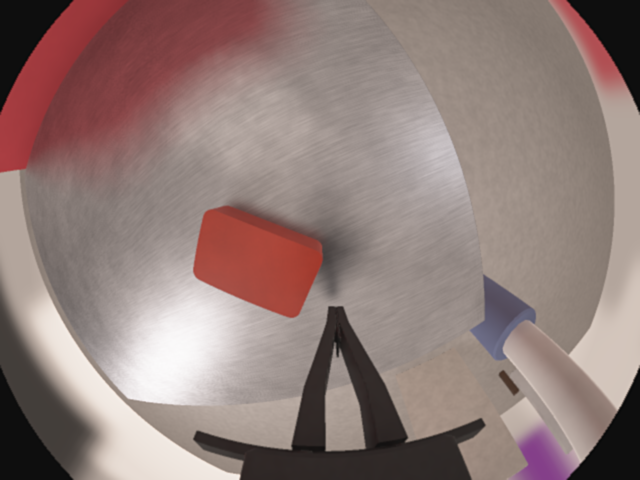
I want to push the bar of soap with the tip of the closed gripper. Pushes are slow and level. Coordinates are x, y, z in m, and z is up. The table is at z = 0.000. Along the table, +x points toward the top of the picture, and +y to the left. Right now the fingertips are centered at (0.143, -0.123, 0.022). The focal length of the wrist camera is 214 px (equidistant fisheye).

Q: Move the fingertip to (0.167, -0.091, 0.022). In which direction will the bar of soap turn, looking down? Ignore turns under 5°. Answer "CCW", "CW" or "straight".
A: straight

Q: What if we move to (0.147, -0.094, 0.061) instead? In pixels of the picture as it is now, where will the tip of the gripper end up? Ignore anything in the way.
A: (292, 344)
